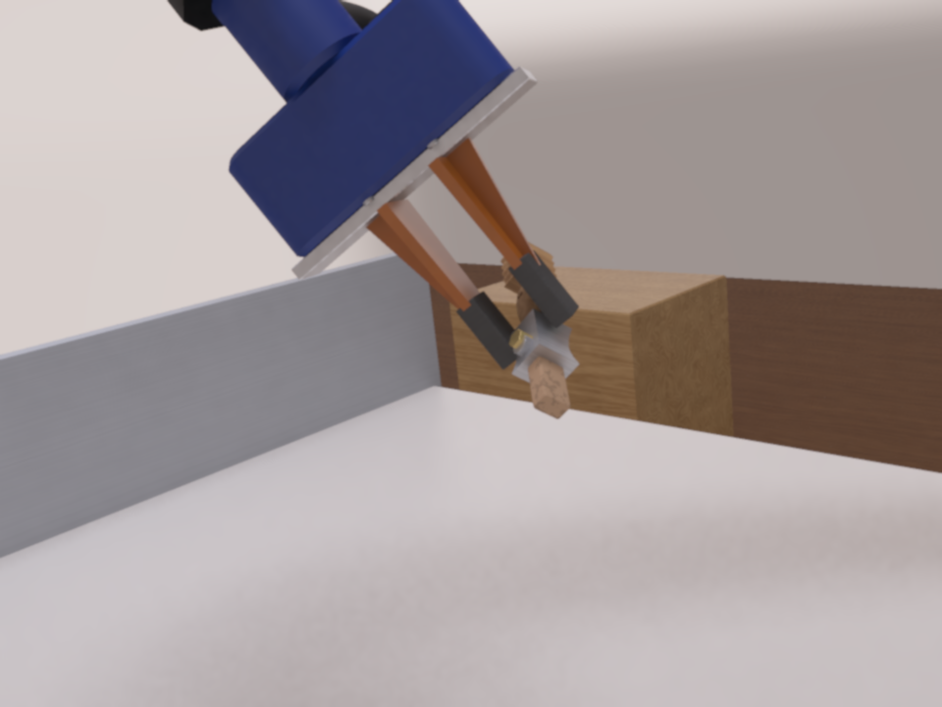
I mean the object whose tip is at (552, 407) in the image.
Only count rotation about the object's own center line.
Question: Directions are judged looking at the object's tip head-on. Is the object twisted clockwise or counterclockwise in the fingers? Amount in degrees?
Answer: Counterclockwise, 16°
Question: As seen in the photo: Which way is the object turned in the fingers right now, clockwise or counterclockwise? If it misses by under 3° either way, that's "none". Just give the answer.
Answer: Counterclockwise
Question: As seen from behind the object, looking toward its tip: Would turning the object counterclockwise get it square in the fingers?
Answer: Yes
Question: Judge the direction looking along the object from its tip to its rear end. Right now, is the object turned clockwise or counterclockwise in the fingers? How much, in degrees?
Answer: Counterclockwise, 16°
